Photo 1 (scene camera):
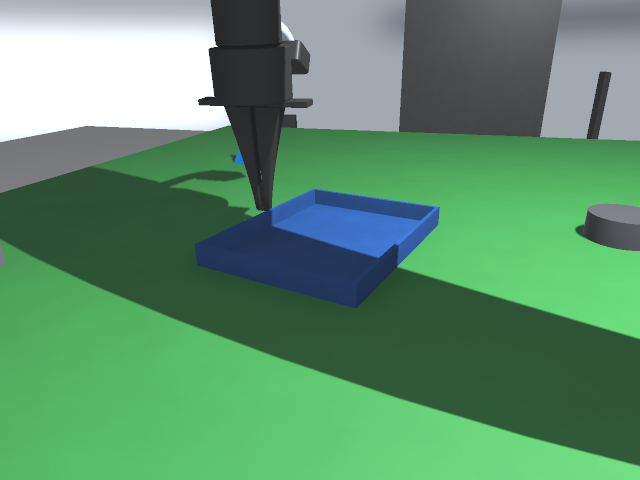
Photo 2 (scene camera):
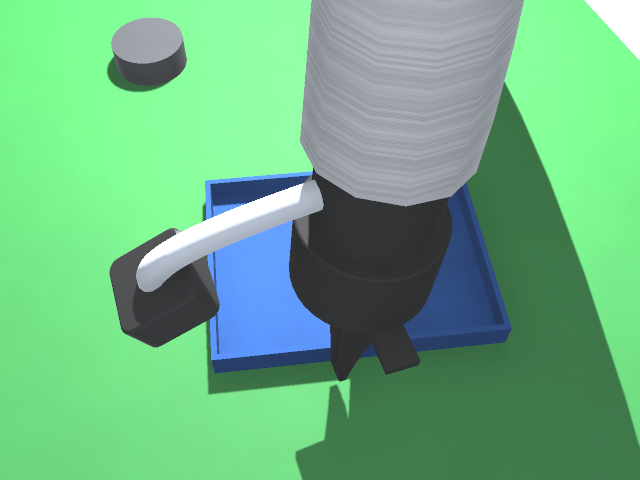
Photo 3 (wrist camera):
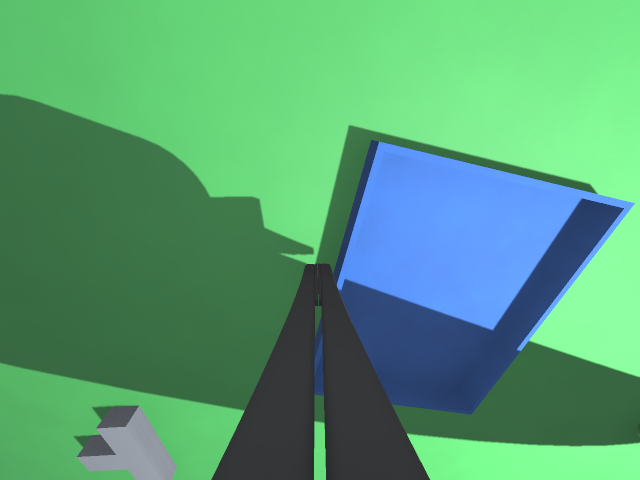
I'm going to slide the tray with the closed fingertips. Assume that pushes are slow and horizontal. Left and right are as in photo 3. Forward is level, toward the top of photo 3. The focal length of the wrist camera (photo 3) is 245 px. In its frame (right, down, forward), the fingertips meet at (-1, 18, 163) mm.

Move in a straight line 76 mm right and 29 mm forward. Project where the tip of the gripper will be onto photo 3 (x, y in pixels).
(439, 224)

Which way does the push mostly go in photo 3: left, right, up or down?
right

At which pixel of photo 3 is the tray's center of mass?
(429, 302)

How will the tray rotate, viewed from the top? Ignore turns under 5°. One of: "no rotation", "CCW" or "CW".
CW
